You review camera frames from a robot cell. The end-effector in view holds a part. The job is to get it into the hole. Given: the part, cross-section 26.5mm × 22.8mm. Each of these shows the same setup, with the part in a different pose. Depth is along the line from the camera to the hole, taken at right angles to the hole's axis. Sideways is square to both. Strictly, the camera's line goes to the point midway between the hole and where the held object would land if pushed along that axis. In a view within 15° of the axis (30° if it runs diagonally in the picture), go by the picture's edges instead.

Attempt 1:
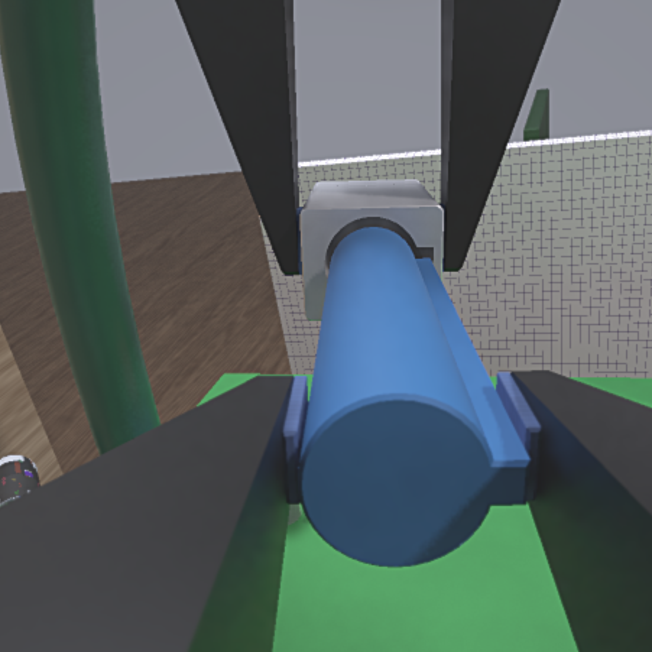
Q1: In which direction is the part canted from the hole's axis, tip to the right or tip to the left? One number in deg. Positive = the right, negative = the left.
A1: 0
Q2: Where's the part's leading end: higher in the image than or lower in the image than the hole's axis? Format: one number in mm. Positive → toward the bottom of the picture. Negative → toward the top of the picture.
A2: 0.0

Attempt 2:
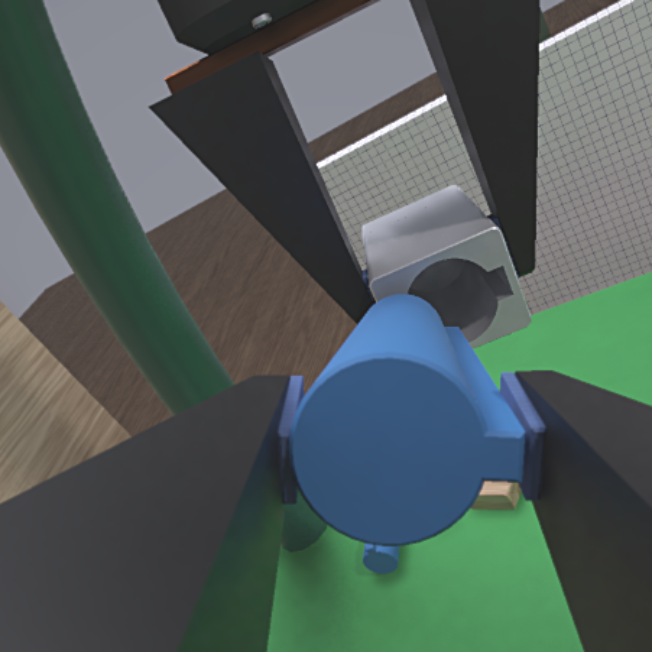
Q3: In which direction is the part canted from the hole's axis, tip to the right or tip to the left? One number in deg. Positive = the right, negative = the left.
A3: 1
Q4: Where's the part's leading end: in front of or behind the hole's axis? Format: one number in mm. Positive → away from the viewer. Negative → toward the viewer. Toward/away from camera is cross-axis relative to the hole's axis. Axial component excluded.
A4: 0.1

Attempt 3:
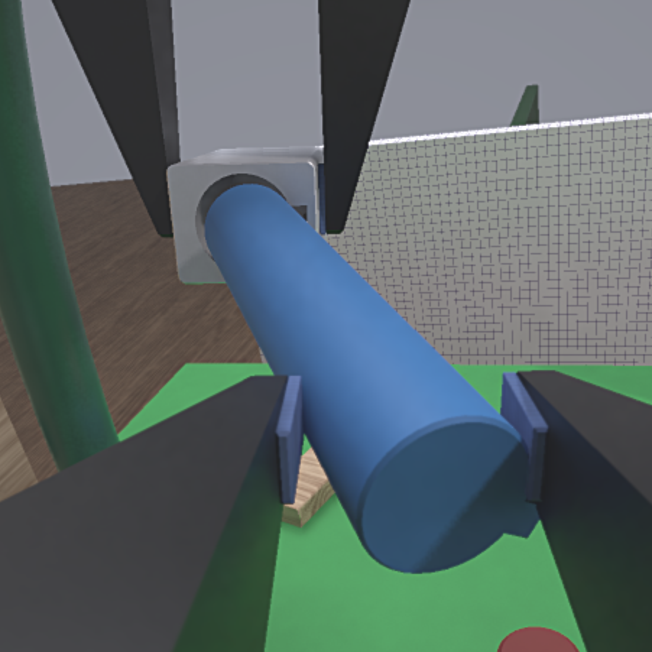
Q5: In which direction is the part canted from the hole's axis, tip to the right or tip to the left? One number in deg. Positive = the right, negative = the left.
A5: -19
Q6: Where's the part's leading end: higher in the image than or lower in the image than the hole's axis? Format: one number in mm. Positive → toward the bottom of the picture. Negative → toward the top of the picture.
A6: -0.2

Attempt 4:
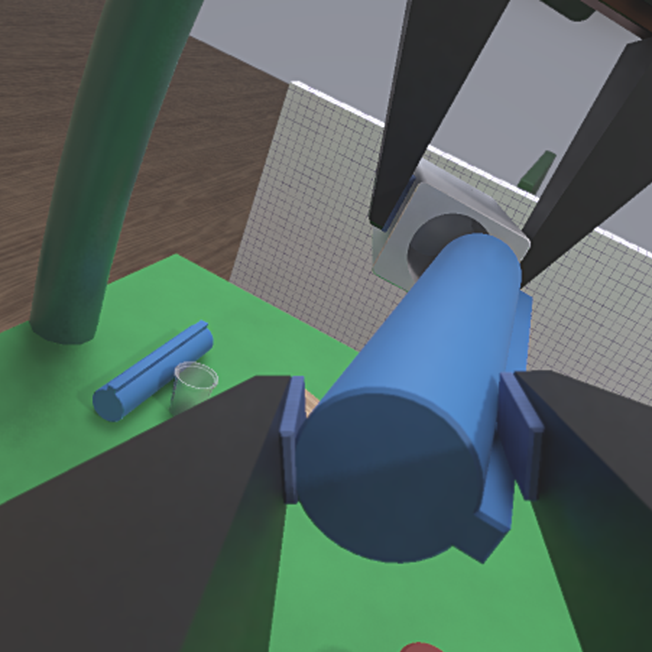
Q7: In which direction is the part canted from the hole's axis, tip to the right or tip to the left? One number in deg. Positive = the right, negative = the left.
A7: 10
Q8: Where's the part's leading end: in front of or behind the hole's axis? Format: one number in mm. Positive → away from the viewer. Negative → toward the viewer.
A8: -0.3

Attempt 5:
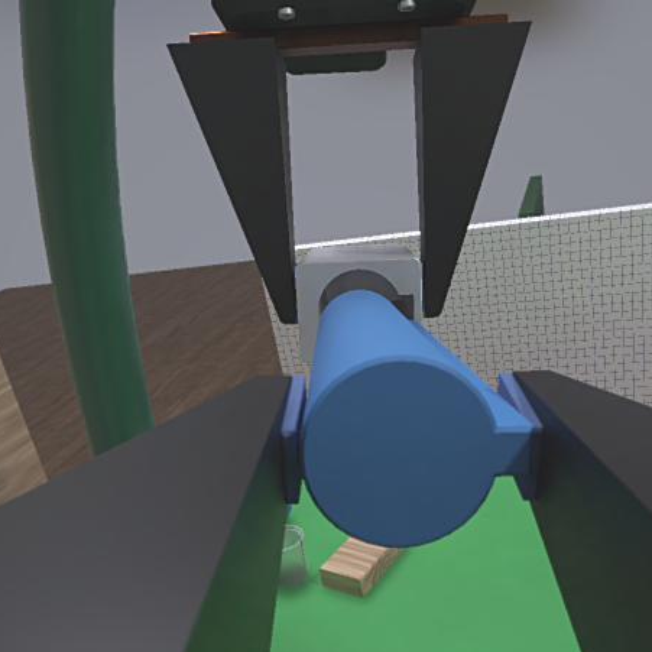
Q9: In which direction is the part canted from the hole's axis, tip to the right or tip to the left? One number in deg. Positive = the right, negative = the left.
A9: -2
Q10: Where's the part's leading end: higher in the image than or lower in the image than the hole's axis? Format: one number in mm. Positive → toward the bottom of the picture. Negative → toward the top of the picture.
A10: 1.3

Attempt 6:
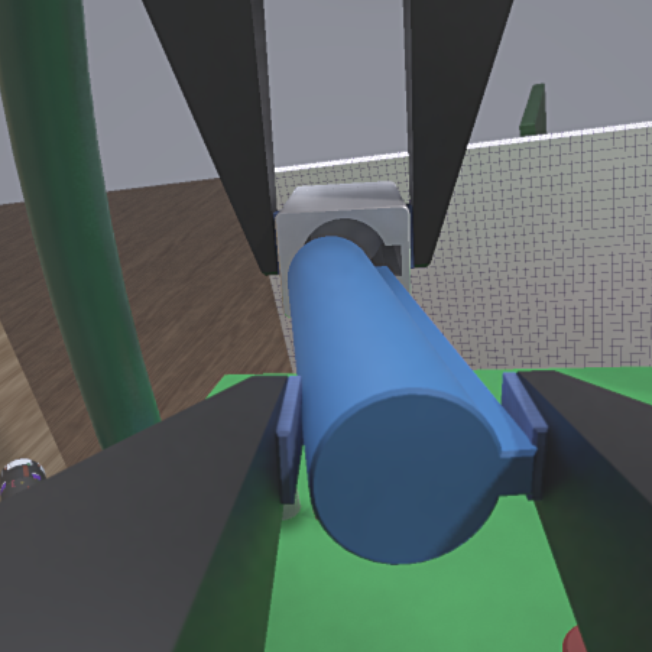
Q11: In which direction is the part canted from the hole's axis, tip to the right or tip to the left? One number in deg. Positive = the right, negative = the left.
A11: -6
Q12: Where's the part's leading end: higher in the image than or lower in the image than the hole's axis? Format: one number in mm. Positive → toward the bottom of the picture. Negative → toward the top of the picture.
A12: 0.0

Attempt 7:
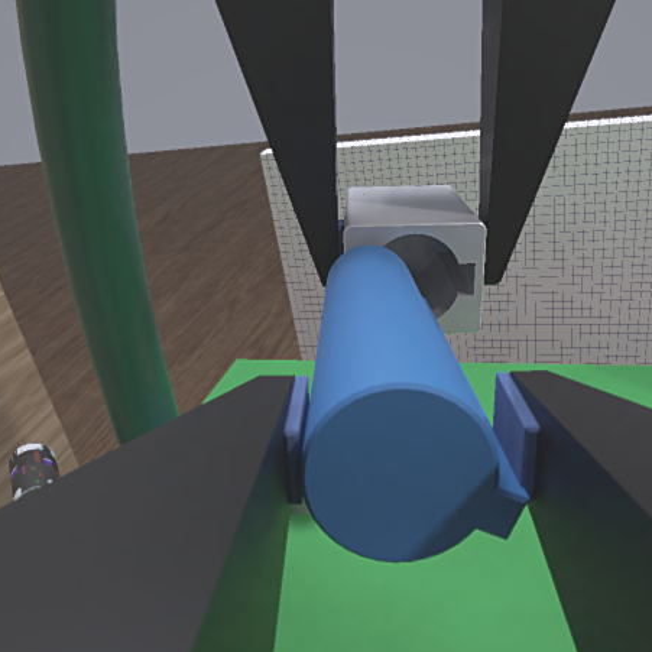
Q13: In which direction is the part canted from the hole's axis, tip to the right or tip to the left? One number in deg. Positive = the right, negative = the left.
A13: -2
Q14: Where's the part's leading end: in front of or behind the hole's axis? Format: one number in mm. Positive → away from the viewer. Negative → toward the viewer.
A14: -2.7

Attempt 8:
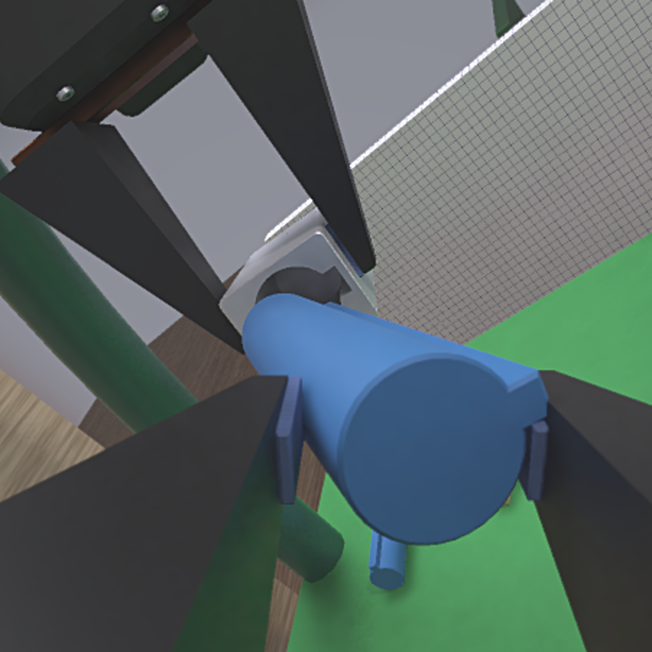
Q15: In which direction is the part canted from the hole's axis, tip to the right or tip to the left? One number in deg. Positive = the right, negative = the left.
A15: -10
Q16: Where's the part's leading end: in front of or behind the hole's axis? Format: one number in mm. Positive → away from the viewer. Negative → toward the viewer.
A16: 1.2
